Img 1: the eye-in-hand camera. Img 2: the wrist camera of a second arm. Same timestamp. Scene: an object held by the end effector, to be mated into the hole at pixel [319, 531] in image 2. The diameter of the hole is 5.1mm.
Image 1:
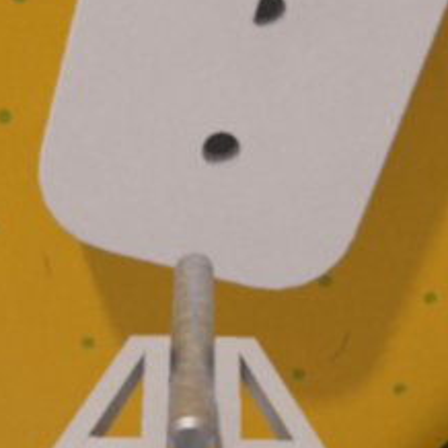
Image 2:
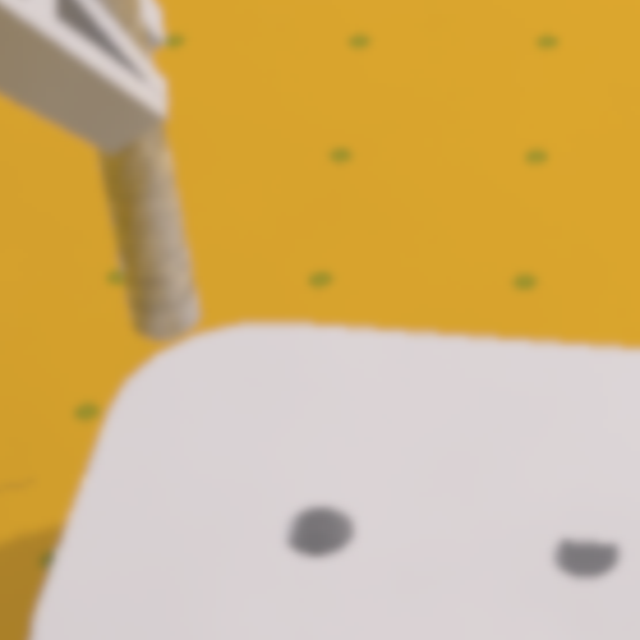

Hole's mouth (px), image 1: (221, 150)
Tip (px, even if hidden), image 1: (194, 266)
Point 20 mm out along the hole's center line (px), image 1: (233, 211)
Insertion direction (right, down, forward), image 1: [-0.06, -0.47, 0.88]
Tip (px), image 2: (167, 326)
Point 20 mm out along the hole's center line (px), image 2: (297, 310)
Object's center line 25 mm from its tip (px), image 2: (103, 4)
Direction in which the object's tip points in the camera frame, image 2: [0.12, 0.74, 0.66]
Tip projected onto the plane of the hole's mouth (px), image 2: (191, 504)
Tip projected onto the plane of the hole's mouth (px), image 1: (188, 212)
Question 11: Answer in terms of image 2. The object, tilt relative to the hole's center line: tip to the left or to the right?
Right
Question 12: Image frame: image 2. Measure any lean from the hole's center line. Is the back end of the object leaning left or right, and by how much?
Left, 3°
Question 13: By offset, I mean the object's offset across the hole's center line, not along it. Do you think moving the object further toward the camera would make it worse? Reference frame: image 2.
No
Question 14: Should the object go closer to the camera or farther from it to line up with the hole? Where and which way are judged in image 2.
Closer
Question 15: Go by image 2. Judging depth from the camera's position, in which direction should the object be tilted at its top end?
Toward the camera's position
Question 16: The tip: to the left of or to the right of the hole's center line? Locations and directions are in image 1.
Left
